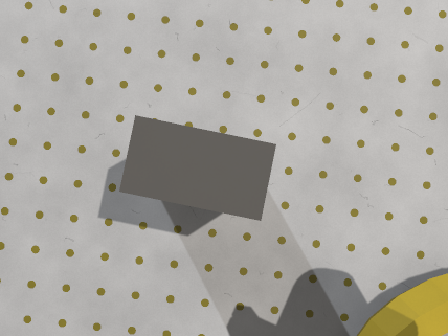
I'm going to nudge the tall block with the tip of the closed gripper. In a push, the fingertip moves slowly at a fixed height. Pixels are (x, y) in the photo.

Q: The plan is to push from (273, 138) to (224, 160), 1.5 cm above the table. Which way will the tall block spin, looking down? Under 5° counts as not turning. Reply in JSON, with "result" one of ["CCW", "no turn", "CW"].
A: {"result": "CW"}
